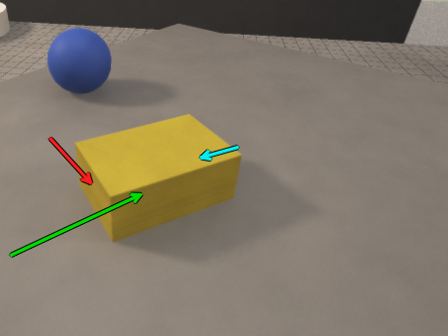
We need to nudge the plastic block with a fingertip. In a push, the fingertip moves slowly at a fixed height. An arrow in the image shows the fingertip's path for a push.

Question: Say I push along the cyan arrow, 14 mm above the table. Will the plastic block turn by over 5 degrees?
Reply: No.

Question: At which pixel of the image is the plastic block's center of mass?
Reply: (155, 170)

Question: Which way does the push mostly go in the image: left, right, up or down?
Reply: left

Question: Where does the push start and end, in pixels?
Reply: From (237, 147) to (201, 157)
